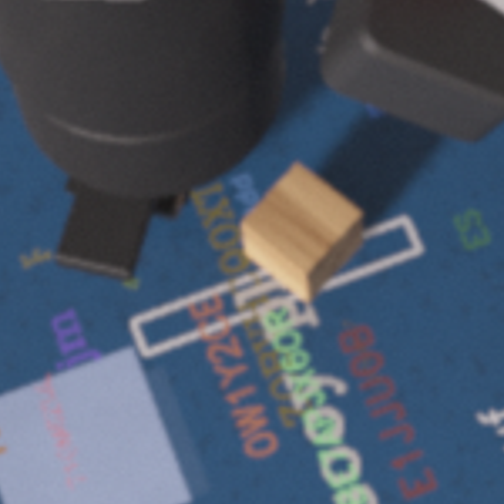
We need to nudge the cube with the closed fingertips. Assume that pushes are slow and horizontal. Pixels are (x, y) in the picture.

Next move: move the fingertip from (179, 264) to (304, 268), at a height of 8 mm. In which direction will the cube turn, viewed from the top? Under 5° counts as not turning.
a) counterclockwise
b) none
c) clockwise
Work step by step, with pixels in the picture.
In the picture, it goes mostly right.
The center of mass is at (302, 233). Projected to the push's height, it's at (303, 237).
The push's line passes below the center of mass.
Pushing right, below the center of mass, turns it counterclockwise.
Answer: a
